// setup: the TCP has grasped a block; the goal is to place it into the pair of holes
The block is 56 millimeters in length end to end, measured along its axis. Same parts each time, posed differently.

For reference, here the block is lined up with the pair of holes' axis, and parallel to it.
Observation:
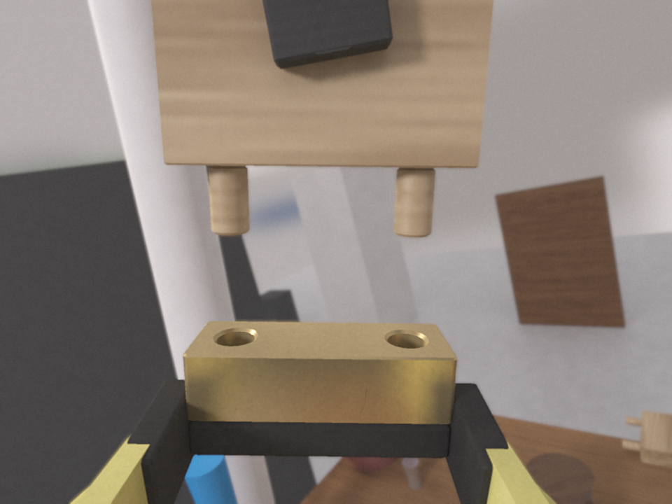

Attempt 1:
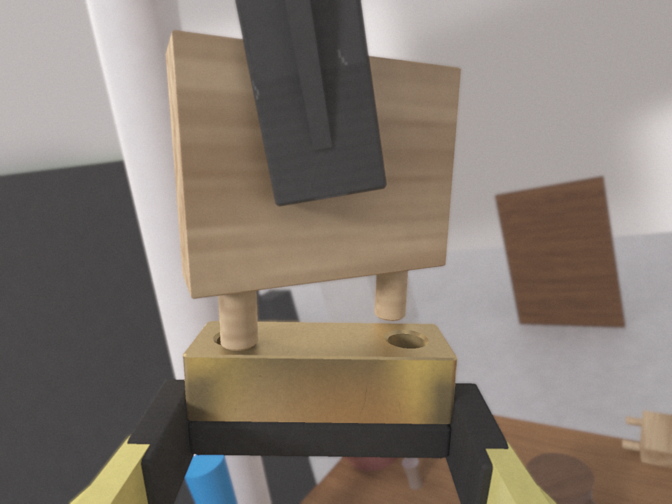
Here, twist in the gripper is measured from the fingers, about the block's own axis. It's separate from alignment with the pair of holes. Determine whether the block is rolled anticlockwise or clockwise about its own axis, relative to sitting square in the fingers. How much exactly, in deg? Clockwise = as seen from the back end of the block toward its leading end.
25 degrees anticlockwise
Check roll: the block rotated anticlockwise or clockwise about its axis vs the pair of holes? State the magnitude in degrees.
25 degrees anticlockwise
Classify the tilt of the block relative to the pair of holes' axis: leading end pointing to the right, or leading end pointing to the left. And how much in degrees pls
0 degrees
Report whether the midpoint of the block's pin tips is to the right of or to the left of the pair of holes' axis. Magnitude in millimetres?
0.0 mm
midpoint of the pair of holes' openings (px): [321, 337]
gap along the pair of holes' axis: 0.2 mm

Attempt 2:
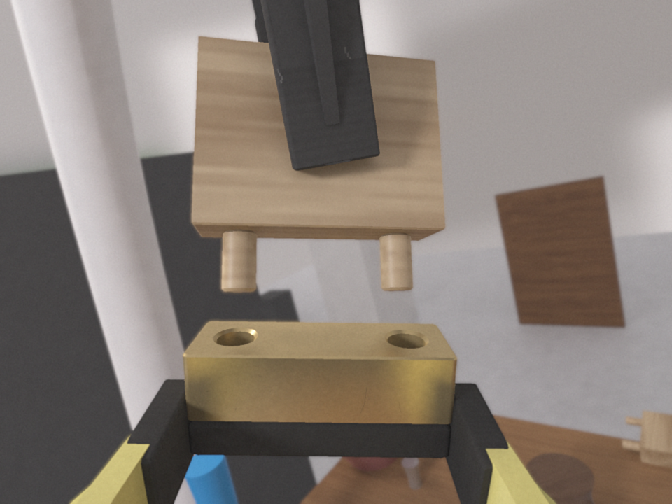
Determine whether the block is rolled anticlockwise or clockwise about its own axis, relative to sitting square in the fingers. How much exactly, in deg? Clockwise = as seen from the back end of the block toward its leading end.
1 degree clockwise
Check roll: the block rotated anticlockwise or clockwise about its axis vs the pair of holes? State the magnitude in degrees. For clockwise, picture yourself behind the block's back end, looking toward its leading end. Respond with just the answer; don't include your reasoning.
11 degrees anticlockwise
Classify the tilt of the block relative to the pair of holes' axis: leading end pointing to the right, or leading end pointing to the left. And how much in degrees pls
1 degree right
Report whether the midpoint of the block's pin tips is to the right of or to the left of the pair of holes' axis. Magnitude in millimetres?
0.0 mm
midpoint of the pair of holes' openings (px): [321, 337]
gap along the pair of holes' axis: 8.0 mm

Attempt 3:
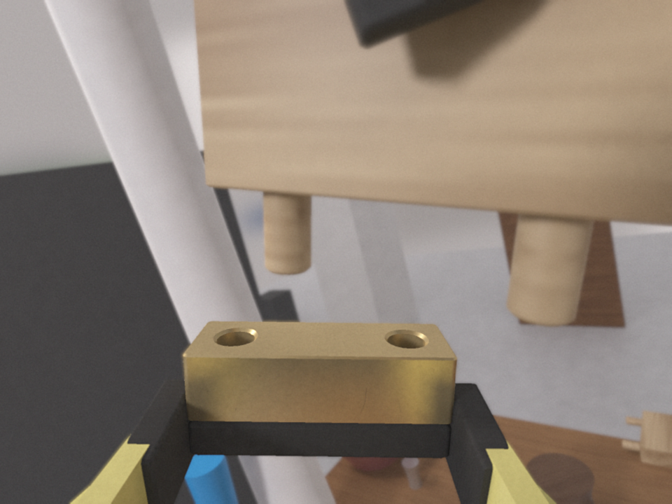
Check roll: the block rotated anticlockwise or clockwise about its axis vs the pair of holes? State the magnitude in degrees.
27 degrees clockwise
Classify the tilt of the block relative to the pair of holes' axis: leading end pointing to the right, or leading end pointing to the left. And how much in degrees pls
0 degrees
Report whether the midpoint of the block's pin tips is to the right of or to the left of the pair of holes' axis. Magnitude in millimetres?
12.8 mm right
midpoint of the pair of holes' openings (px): [321, 337]
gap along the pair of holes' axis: 19.5 mm

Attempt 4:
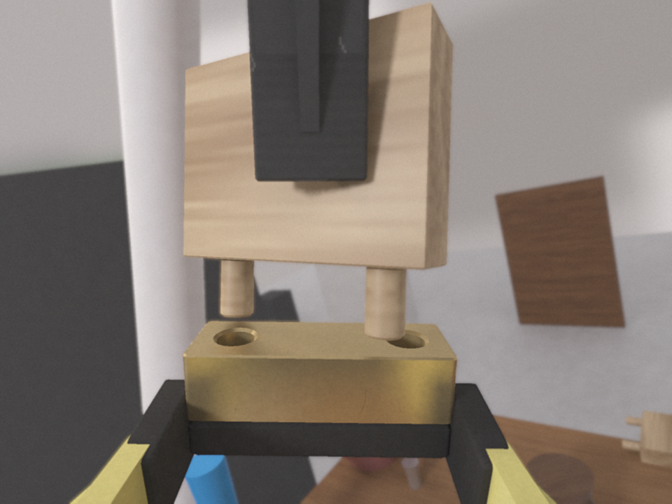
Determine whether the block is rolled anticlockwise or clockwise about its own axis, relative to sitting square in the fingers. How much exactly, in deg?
29 degrees clockwise
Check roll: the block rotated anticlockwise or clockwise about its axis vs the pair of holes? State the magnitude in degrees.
29 degrees clockwise
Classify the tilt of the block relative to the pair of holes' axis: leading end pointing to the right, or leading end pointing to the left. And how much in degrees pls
1 degree left
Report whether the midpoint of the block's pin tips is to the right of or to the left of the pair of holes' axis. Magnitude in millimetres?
3.9 mm left
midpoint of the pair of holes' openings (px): [321, 337]
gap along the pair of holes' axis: 3.4 mm

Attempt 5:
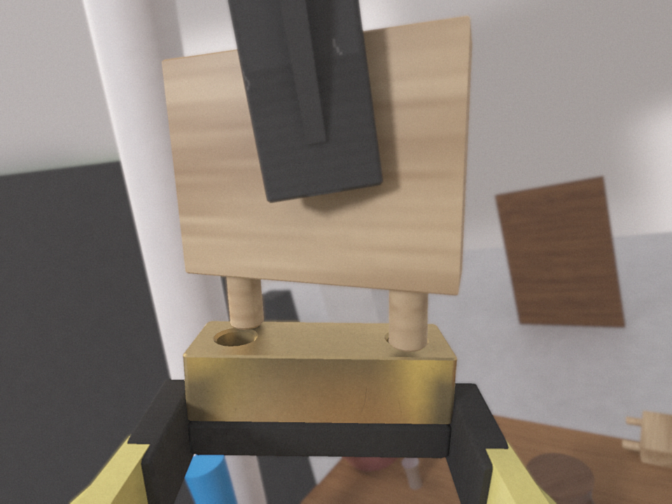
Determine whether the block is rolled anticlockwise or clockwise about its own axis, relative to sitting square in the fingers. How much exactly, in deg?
20 degrees clockwise
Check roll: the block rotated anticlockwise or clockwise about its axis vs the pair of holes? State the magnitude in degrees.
20 degrees clockwise
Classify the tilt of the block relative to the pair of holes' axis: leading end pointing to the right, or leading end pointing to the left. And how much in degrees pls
2 degrees right
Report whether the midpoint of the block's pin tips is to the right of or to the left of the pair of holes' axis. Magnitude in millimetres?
0.2 mm right
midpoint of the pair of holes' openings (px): [321, 337]
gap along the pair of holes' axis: 1.0 mm
